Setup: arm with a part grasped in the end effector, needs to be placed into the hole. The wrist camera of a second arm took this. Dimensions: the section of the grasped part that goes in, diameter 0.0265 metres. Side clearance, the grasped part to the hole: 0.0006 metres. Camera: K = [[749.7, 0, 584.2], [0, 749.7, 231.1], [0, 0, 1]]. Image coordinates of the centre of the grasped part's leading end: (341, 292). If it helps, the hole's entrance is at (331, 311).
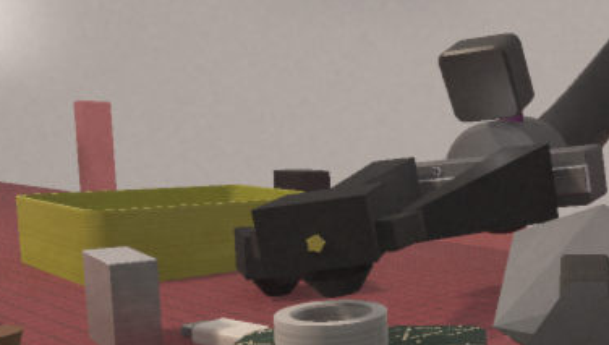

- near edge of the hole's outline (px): (331, 321)
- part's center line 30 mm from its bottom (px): (327, 215)
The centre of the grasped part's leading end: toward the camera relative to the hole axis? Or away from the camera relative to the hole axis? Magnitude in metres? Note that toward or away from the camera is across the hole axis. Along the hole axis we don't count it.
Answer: Hard to tell from this view: probably between 0.0020 m away and 0.0130 m away. I'd look again from closer, or from another side.
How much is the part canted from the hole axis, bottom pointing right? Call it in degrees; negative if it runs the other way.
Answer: 9
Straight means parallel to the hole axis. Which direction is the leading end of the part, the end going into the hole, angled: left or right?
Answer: right
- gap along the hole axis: 0.0061 m
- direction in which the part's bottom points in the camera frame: [0.12, 0.97, 0.18]
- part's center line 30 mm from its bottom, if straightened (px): (339, 214)
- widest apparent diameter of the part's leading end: 38 px
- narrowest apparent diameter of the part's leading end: 8 px
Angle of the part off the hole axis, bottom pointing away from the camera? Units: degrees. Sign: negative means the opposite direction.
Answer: 0
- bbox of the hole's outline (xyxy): [292, 303, 370, 321]
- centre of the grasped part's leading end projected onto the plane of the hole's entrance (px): (342, 308)
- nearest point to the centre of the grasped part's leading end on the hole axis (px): (331, 296)
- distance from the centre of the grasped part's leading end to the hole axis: 0.0063 m
